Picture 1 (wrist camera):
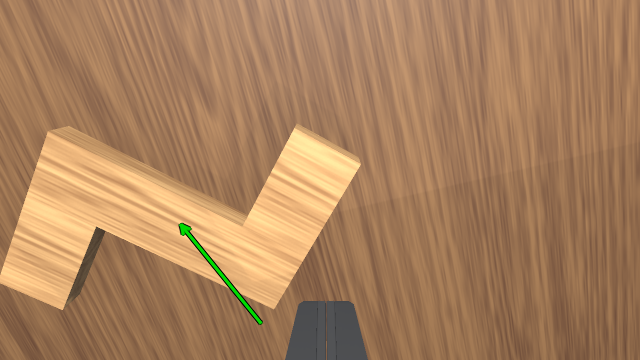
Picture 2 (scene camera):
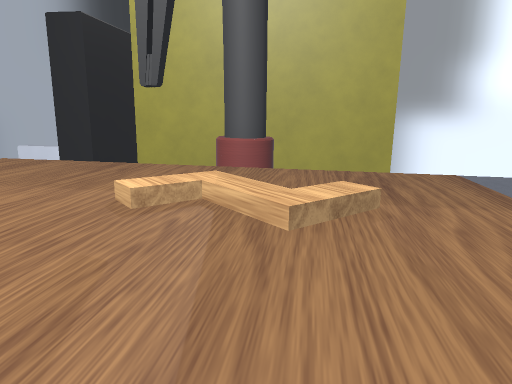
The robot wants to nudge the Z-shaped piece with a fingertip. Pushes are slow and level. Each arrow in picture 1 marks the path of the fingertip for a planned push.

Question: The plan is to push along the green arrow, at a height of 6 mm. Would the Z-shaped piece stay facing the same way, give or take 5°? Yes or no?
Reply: No
